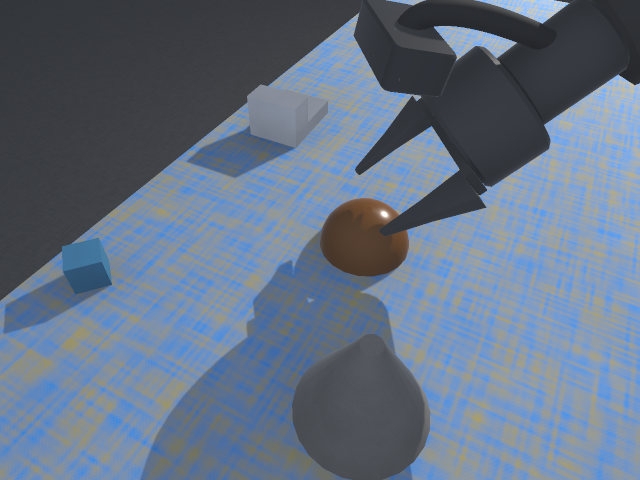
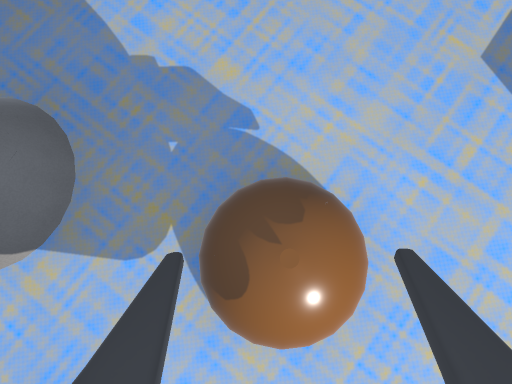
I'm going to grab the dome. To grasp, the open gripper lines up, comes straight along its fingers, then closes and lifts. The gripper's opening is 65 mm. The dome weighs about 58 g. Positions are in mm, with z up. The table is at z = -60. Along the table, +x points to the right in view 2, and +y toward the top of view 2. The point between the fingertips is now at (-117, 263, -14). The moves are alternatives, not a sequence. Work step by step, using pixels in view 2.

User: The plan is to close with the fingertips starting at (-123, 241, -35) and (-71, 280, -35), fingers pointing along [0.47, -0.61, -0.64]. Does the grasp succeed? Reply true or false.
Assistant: Open fingertips: (266, 320) and (403, 209)
Their height above the table: 25 mm
Way in: a finger hits the dome at (250, 303).
Answer: false

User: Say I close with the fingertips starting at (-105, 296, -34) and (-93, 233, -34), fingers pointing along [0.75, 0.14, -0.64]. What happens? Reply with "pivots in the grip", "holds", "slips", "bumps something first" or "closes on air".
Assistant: Open fingertips: (313, 167) and (354, 345)
Their height above the table: 26 mm
Way in: clear.
The fingers overlap it by 20 mm from their tips.
They meet a corner or a slope.
That's too steep for friction to hold.
Answer: slips
